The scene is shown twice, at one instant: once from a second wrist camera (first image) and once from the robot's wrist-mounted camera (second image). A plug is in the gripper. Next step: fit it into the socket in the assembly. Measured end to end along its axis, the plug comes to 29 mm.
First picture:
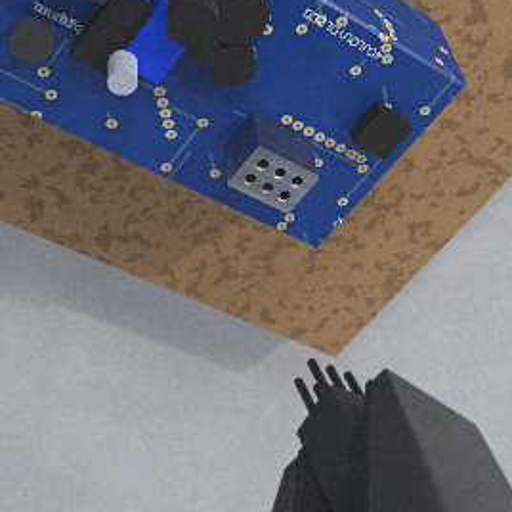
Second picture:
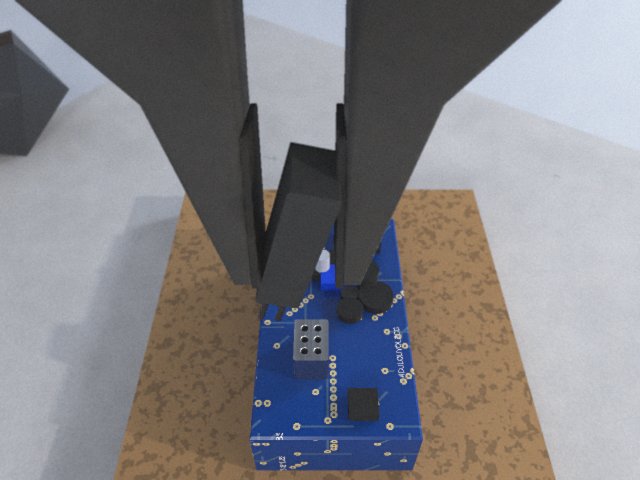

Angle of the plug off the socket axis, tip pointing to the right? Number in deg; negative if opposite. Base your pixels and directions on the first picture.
-13

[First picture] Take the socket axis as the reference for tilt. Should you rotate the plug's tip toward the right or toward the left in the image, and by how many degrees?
Toward the right, 13°

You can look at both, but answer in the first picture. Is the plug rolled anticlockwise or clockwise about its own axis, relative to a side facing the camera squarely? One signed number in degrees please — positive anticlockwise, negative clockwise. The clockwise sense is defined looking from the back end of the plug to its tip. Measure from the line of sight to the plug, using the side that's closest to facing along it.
33

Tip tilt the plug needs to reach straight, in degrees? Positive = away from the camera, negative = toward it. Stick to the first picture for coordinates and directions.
-7°

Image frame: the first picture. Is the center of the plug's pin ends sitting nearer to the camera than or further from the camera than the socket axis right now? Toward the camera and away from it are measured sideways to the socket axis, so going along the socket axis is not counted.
further

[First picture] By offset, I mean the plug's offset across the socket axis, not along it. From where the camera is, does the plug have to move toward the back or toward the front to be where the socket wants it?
front

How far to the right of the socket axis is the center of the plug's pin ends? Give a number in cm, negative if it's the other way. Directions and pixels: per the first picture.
0.2

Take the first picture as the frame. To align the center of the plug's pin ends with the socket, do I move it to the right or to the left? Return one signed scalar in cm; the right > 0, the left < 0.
-0.2
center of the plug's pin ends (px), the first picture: (323, 377)
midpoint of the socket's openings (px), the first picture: (273, 180)
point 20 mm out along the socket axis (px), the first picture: (294, 303)
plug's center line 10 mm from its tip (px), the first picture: (358, 442)
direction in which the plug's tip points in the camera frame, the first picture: [-0.38, -0.37, 0.85]
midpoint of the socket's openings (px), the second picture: (311, 339)
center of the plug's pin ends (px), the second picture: (270, 303)
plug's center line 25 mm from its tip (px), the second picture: (307, 193)
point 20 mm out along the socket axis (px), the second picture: (309, 272)
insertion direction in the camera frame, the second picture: [0.00, 0.68, 0.73]
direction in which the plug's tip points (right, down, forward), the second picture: [-0.24, 0.61, 0.76]
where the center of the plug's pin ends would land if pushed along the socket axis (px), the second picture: (278, 375)
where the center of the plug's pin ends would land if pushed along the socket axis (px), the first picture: (296, 236)

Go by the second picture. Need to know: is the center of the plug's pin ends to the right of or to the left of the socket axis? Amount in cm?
left, 0.6 cm

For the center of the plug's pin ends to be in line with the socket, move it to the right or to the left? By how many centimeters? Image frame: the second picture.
right, 0.6 cm

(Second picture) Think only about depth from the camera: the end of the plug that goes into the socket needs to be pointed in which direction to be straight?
Toward the camera

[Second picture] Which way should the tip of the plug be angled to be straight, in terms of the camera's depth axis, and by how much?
Toward the camera, 5°

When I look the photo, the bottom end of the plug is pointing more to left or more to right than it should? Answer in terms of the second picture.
left
